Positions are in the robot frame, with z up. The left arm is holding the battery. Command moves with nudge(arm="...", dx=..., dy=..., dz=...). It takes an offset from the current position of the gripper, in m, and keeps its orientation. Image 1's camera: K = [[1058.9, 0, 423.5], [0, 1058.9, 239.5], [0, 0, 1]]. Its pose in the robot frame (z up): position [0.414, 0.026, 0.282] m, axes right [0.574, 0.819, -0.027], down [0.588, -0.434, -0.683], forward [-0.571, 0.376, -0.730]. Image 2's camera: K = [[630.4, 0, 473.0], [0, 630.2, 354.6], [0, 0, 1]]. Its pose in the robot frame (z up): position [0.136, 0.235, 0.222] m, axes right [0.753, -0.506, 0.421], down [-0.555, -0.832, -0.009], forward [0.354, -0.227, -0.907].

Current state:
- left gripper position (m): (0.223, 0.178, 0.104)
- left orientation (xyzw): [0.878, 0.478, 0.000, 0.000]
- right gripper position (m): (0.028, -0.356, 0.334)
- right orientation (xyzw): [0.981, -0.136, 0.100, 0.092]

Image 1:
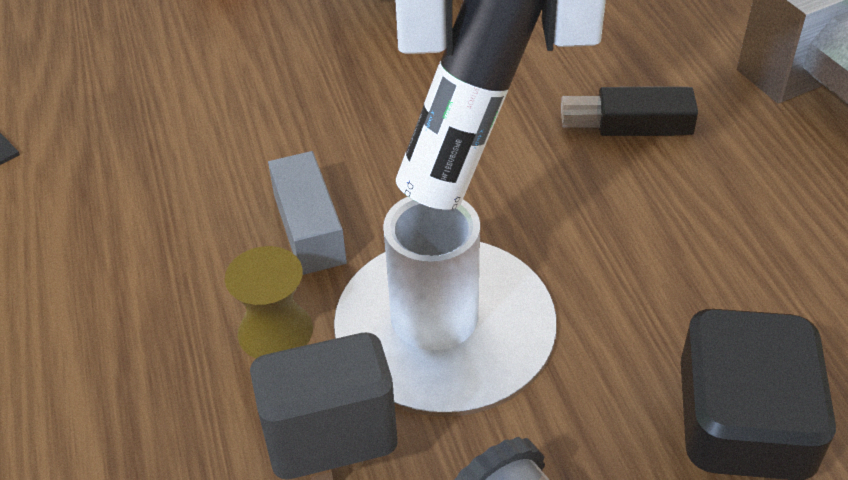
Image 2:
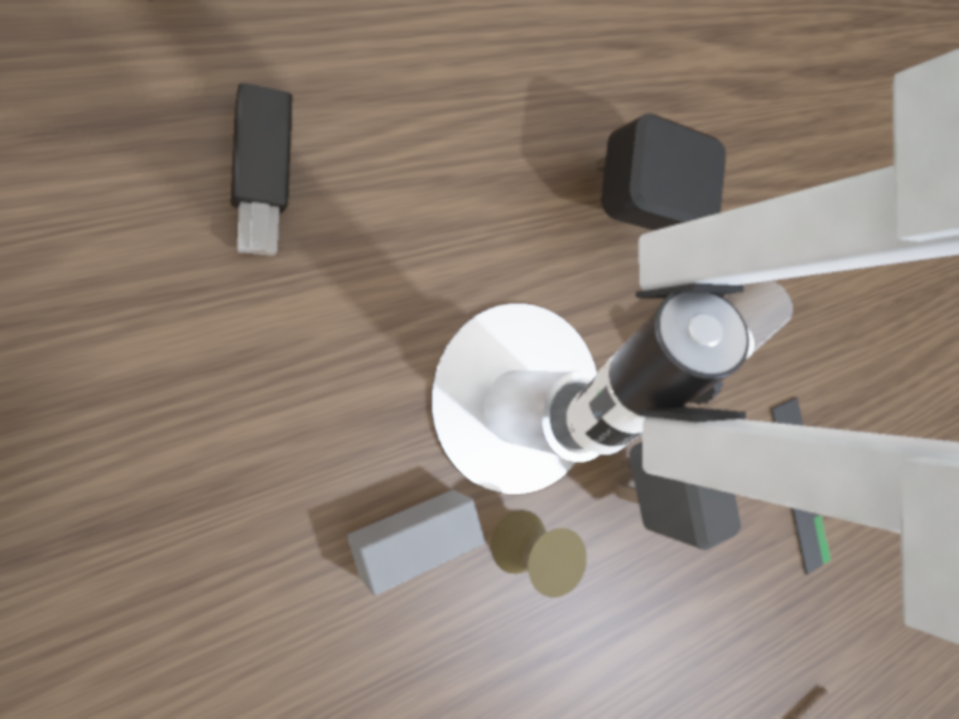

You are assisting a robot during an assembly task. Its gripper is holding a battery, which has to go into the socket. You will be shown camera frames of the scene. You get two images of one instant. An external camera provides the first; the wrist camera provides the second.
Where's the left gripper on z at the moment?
0.104 m
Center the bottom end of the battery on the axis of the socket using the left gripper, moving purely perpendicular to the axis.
nudge(arm="left", dx=0.002, dy=-0.001, dz=0.000)
